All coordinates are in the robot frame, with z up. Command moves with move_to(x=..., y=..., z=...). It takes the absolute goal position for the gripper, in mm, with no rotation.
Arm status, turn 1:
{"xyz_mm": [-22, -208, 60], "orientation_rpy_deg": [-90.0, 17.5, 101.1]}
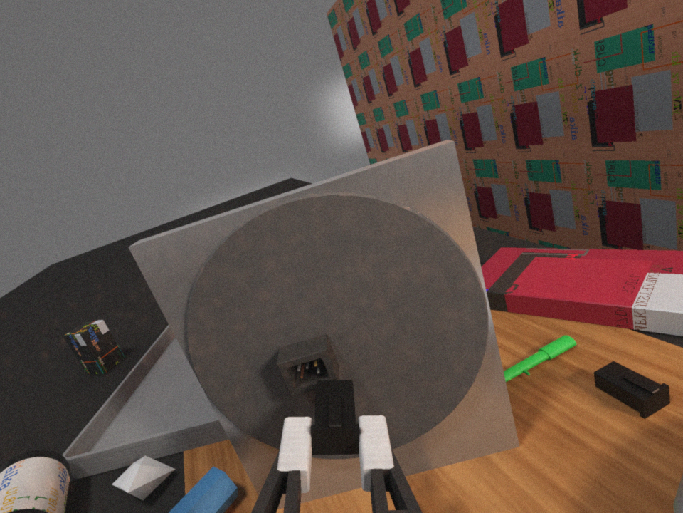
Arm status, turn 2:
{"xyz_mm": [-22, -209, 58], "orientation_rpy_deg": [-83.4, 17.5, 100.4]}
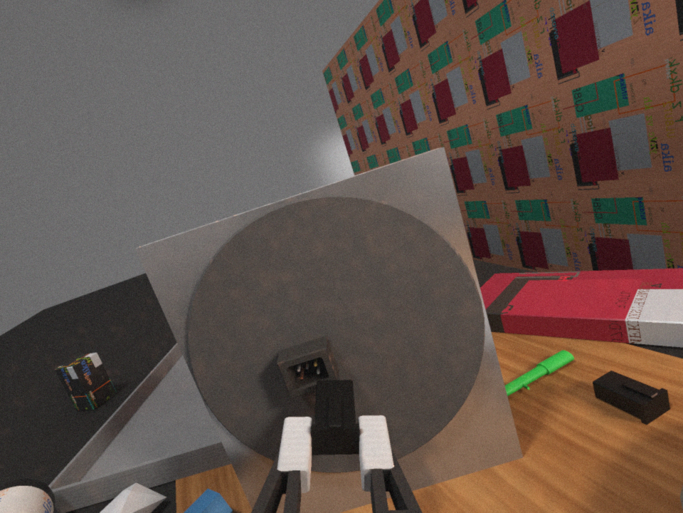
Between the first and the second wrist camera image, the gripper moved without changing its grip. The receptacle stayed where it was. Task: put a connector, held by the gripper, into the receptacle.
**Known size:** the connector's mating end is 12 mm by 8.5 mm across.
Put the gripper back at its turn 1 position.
move_to(x=-22, y=-208, z=60)
